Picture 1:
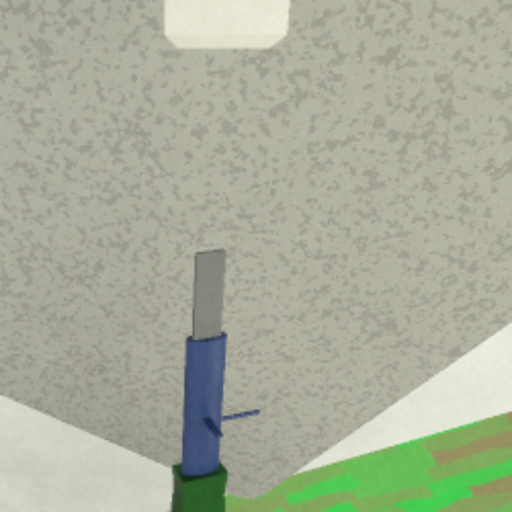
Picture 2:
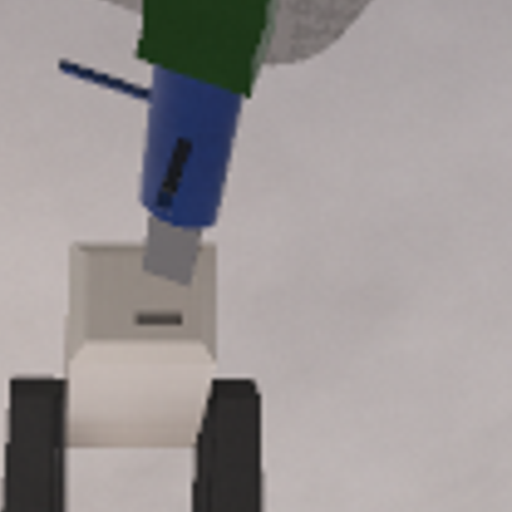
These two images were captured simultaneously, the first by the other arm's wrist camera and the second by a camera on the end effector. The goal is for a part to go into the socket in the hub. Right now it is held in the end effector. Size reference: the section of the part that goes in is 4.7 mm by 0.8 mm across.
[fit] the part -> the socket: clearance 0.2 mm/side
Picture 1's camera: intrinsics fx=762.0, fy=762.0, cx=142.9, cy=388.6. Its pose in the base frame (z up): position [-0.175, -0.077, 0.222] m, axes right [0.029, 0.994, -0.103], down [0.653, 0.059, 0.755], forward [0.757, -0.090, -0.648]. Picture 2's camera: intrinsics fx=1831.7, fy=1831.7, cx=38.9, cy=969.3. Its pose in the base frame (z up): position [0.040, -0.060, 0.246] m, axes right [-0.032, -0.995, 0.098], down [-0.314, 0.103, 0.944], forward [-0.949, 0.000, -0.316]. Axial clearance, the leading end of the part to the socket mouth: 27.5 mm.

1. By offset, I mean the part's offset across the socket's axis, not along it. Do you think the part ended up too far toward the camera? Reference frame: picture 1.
Yes
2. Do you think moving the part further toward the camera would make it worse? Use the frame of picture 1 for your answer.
Yes
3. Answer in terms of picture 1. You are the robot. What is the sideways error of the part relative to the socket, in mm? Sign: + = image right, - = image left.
+1.4 mm
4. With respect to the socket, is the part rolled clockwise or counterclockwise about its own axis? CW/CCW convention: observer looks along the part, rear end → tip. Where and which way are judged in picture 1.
clockwise
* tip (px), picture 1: (210, 251)
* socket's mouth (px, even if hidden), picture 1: (210, 45)
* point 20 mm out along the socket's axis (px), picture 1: (204, 189)
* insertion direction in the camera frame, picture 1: [0.00, -0.85, -0.53]
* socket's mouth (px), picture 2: (159, 317)
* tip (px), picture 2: (167, 275)
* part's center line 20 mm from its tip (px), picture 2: (183, 177)
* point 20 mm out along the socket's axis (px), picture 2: (171, 240)
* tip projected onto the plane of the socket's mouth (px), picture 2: (150, 376)
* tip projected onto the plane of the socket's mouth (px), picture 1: (220, 52)
